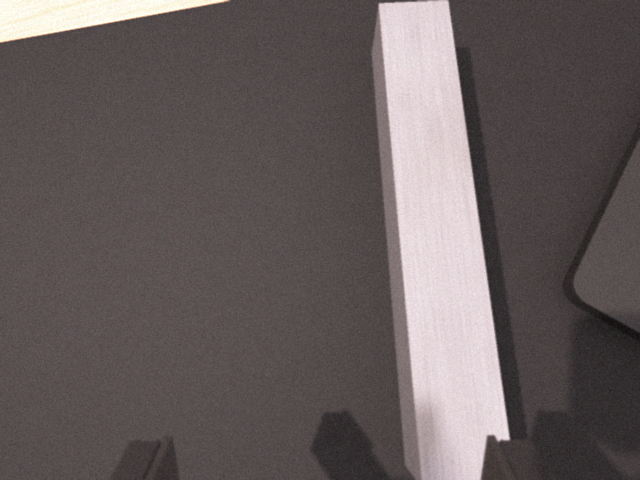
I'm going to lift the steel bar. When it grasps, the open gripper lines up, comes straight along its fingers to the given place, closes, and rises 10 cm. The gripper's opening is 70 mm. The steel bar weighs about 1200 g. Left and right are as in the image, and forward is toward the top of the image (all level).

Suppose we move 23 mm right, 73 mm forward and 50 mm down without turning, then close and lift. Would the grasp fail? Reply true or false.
false
